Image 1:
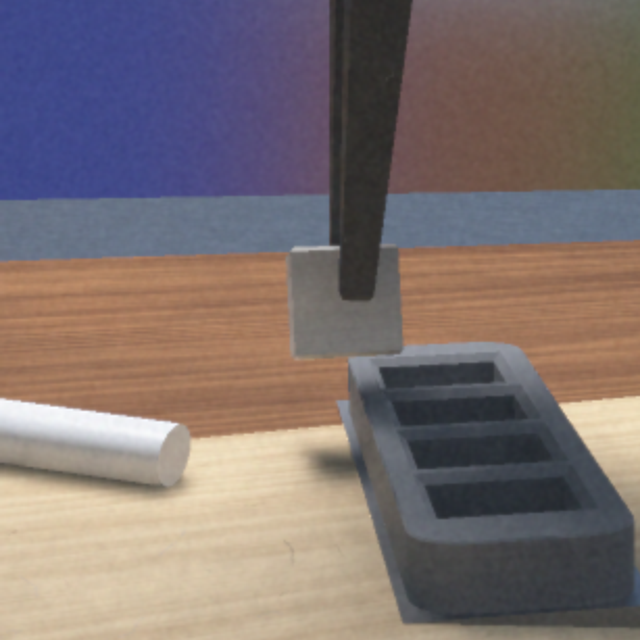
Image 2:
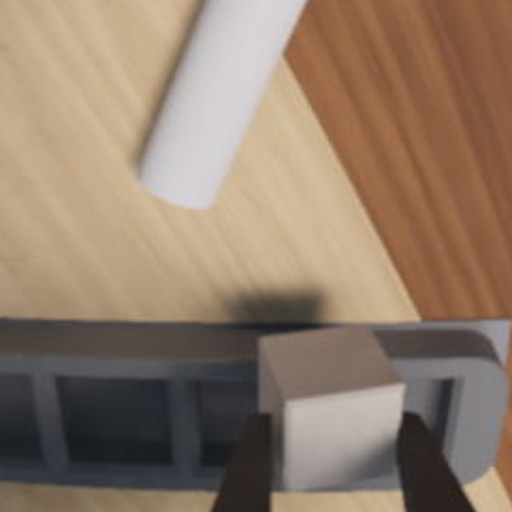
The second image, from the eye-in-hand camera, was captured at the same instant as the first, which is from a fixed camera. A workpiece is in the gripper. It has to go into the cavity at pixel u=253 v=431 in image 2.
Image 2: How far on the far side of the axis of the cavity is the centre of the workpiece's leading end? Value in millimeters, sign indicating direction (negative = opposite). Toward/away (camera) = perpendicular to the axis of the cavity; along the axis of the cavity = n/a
-24

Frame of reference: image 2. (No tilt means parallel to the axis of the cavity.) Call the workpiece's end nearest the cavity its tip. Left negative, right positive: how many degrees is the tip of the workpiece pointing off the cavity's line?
-13°

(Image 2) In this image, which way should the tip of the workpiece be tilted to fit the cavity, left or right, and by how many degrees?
Right, 13 degrees
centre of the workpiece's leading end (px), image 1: (346, 357)
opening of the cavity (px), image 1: (460, 404)
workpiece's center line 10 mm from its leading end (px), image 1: (344, 314)
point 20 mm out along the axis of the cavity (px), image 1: (458, 320)
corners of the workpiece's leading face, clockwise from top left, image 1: (294, 360), (299, 359), (399, 354), (391, 355)
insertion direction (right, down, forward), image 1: [0.01, 0.98, 0.20]
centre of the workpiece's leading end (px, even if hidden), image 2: (310, 373)
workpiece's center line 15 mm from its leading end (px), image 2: (329, 413)
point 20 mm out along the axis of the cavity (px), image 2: (251, 484)
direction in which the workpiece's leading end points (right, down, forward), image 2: [-0.23, -0.40, 0.89]
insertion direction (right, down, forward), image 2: [-0.01, -0.41, 0.91]
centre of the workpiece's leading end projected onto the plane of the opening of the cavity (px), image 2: (308, 350)
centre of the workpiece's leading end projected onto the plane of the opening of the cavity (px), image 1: (347, 397)

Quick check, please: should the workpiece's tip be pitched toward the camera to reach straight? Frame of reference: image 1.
No

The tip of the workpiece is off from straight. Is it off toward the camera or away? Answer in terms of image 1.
toward

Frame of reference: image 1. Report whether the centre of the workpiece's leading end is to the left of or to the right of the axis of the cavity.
left

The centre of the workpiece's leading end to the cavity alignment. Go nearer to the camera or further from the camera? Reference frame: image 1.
nearer
